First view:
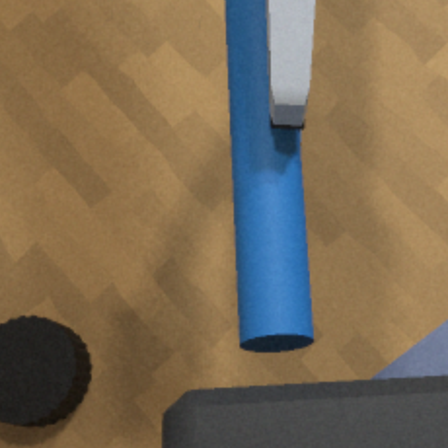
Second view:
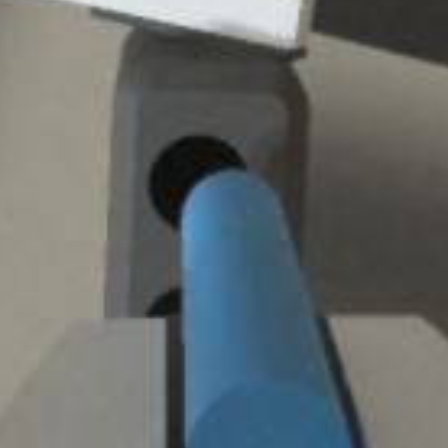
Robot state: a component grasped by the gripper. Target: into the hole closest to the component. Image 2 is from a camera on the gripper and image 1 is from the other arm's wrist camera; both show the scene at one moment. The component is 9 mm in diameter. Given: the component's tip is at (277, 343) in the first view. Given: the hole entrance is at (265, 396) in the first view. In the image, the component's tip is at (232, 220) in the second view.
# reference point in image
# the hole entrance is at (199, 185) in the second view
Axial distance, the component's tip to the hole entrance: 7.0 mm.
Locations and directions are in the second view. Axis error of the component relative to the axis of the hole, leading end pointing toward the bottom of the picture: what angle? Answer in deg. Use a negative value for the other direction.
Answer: +1
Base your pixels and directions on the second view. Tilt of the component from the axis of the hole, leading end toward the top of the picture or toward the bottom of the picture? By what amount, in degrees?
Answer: down, 1°
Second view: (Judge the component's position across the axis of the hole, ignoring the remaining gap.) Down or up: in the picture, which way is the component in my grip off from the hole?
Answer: down
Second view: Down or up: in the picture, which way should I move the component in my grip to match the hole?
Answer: up
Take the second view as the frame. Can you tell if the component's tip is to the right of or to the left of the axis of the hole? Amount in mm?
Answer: right, 3 mm
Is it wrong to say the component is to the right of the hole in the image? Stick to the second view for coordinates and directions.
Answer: No
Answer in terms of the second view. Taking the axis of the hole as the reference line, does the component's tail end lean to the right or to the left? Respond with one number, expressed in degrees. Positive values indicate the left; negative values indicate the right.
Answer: +1
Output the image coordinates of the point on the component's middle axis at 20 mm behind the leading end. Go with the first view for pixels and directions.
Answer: (268, 192)
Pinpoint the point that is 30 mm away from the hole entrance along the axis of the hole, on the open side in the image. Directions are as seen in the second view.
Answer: (208, 278)
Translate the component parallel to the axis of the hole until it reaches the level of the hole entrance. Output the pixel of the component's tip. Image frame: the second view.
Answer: (229, 201)
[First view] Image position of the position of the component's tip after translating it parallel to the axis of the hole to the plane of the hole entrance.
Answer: (279, 400)
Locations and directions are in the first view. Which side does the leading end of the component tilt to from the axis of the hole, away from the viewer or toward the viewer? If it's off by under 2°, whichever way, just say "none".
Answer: none
